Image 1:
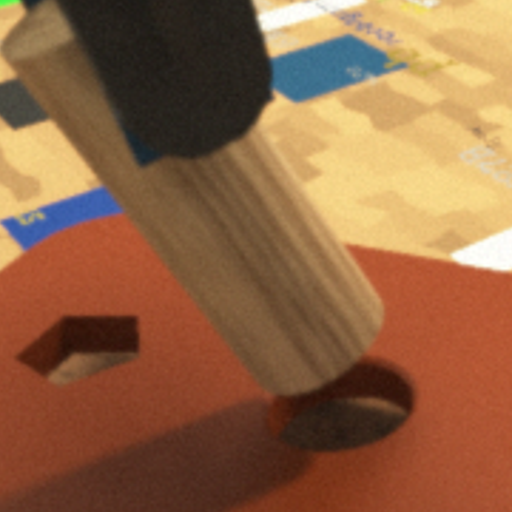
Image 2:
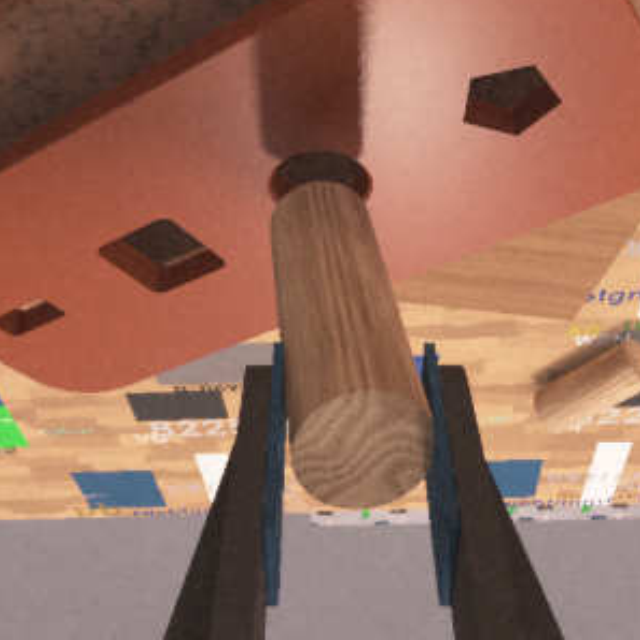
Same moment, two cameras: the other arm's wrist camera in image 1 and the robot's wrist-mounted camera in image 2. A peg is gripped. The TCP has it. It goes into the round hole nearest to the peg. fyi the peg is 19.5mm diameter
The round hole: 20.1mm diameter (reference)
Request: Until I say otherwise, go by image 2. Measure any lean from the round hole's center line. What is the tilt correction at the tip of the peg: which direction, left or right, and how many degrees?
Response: Right, 6°
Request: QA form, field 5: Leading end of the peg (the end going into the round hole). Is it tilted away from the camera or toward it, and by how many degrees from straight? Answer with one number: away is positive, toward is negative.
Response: 22°
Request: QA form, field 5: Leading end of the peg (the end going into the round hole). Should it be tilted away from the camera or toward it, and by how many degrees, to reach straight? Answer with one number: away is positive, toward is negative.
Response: -22°
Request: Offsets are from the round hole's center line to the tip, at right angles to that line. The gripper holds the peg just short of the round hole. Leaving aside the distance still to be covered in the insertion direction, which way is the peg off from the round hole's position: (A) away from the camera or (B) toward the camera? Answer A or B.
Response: B
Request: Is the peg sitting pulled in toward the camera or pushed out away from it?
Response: Pulled in toward the camera, 1.8 mm.
